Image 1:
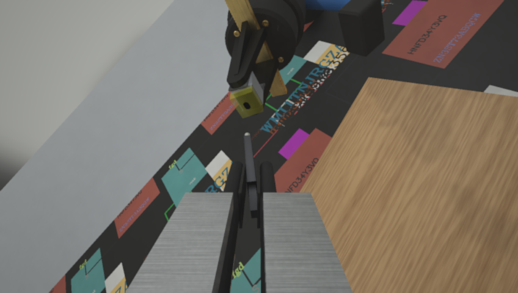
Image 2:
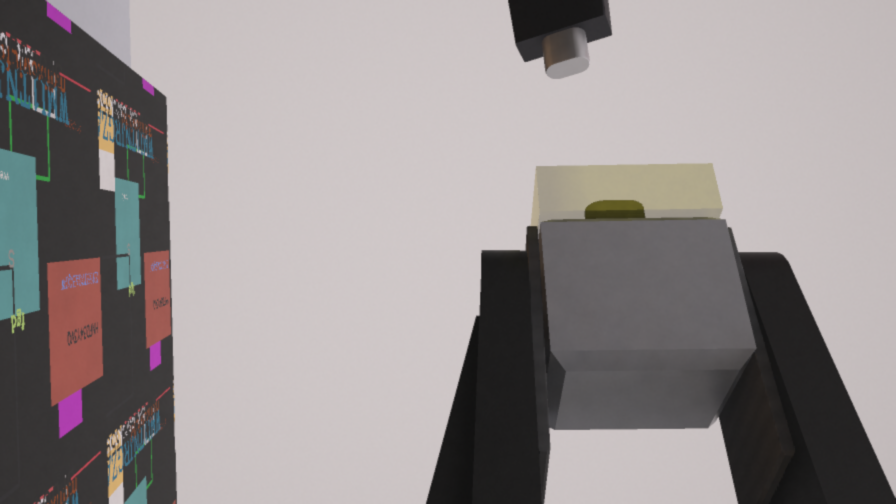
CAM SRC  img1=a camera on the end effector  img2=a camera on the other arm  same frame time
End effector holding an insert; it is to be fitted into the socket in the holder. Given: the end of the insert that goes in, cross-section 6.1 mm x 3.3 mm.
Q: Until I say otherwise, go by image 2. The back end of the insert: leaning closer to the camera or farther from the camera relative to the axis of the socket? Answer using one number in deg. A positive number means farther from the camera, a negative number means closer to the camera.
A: -6
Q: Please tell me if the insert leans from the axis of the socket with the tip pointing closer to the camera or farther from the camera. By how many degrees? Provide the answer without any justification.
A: Farther, 6°
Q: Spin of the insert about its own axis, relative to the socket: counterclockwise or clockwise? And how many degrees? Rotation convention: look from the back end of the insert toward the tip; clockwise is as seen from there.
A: Clockwise, 22°
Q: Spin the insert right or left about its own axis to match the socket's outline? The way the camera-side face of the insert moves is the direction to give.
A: Right
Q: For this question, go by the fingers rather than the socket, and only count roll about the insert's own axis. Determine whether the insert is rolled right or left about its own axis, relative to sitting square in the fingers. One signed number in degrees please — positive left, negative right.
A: -2
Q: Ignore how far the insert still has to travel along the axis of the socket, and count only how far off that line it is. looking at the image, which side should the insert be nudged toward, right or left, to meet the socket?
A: right
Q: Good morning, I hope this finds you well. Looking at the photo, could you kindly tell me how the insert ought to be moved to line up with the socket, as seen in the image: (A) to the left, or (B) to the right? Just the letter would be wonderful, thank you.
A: B
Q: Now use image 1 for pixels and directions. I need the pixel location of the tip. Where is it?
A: (247, 135)
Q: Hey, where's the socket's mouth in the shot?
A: (246, 105)
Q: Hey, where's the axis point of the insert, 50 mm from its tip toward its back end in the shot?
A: (254, 209)
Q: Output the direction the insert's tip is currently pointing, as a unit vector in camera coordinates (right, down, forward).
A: [-0.10, -0.77, 0.63]
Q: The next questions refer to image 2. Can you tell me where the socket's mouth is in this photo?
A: (613, 211)
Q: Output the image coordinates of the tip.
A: (567, 68)
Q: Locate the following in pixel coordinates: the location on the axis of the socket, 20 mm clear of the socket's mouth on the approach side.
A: (596, 88)
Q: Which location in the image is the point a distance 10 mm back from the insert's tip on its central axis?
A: (559, 13)
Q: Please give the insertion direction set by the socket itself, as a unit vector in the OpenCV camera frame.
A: [0.00, 0.82, -0.58]
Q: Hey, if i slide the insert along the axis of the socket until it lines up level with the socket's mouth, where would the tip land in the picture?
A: (585, 213)
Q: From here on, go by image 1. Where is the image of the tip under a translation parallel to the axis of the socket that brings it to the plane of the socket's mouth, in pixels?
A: (248, 109)
